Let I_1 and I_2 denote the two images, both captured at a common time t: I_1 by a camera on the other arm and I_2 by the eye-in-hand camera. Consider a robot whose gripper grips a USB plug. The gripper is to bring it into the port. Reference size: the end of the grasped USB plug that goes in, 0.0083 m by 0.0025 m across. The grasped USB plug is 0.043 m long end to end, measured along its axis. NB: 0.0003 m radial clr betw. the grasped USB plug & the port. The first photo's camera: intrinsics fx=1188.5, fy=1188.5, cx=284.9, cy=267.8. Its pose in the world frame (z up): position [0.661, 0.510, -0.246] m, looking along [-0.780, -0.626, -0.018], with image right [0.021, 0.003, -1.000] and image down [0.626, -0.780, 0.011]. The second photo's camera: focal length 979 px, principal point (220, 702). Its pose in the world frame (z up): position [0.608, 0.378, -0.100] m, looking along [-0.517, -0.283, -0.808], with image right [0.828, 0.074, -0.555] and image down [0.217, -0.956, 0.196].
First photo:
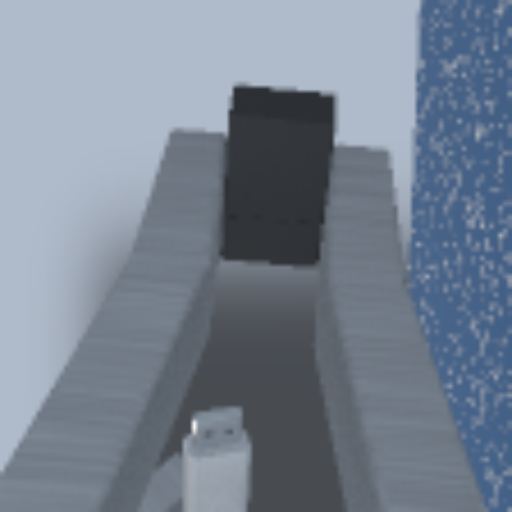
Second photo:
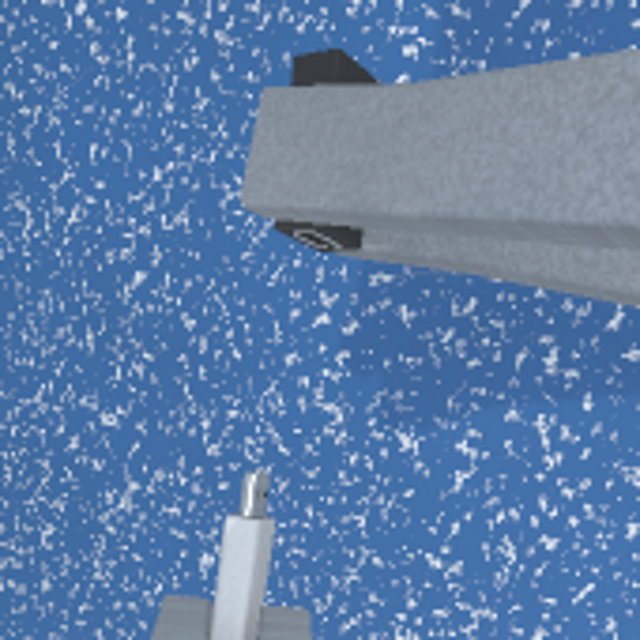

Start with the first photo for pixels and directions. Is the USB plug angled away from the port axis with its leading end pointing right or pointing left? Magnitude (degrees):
left, 1°

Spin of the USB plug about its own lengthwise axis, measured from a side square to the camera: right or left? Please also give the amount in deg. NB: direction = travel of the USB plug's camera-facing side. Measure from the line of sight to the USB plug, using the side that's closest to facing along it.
Hard to tell from this view: probably between 9° left and 22° right. A closer look or another angle would help.

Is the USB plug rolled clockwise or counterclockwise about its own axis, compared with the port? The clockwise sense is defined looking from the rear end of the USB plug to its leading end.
clockwise

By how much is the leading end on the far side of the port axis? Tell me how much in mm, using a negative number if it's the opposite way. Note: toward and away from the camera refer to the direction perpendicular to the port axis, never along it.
1.8
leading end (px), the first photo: (218, 413)
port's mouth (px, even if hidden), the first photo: (270, 248)
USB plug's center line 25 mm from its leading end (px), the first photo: (214, 509)
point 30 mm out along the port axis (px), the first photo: (256, 396)
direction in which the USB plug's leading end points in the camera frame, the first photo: [0.06, -0.76, -0.65]
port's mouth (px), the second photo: (317, 240)
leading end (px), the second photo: (257, 472)
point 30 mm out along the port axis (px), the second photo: (292, 436)
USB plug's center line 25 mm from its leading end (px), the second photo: (236, 624)
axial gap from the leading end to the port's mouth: 36.5 mm
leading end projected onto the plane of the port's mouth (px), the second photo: (288, 230)
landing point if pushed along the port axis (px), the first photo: (230, 237)

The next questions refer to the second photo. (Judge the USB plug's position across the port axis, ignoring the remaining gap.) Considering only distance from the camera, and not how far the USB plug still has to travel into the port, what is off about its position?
It is too close to the camera

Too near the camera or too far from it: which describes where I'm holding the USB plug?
Too near the camera.

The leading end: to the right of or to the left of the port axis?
left
